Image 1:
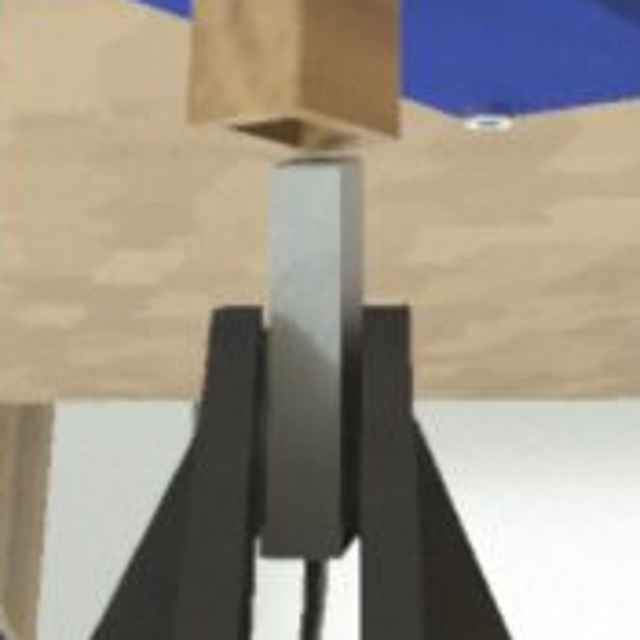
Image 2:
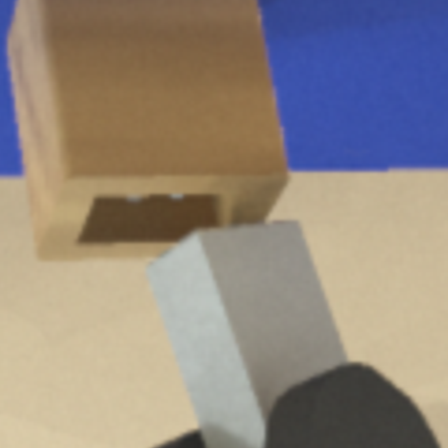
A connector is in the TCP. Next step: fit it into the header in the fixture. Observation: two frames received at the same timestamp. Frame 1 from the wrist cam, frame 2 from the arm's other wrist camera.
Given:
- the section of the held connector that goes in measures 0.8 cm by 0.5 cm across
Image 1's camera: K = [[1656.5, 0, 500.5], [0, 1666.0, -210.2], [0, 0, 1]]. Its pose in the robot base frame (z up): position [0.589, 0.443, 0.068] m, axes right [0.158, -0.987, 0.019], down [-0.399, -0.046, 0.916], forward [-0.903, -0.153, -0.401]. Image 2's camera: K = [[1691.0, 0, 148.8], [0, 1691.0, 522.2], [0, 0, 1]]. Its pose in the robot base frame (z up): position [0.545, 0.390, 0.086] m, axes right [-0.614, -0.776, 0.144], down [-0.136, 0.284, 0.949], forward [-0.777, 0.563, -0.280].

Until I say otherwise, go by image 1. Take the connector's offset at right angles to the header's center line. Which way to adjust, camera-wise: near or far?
Near.

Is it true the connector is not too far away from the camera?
No

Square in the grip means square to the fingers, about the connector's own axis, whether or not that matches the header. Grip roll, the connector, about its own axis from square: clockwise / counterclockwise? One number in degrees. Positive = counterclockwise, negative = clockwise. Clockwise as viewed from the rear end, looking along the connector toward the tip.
12

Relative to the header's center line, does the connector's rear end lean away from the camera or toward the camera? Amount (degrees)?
away, 15°

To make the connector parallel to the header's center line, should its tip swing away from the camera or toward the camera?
away

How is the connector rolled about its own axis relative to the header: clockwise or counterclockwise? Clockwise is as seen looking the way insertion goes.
clockwise

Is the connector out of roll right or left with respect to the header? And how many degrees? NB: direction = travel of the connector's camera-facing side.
right, 22°
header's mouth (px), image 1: [295, 133]
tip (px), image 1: [318, 159]
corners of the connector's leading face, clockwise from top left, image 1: [269, 163], [298, 156], [364, 155], [340, 163]
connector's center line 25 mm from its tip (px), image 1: [317, 530]
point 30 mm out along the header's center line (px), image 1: [280, 614]
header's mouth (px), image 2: [160, 219]
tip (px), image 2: [220, 240]
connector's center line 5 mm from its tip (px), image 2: [249, 321]
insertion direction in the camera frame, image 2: [-0.14, -0.95, 0.28]
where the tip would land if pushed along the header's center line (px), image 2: [217, 221]
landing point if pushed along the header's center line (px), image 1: [319, 143]
